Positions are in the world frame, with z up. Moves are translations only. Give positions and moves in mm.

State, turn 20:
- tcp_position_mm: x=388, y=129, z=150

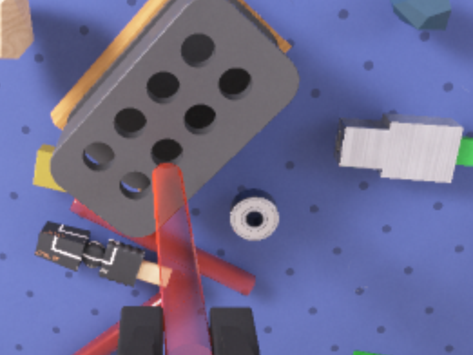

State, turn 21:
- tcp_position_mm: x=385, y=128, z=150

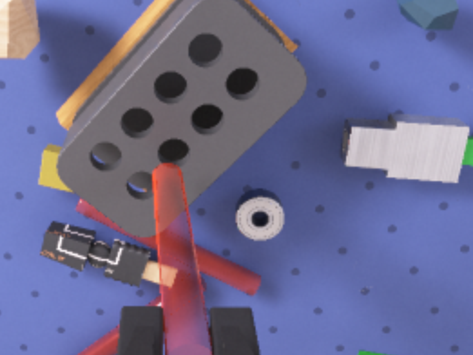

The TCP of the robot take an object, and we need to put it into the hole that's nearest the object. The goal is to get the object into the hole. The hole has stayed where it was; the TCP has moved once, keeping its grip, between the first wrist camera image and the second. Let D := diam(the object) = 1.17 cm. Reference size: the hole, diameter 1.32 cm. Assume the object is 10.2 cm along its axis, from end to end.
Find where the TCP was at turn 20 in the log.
x=388, y=129, z=150

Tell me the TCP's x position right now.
385 mm
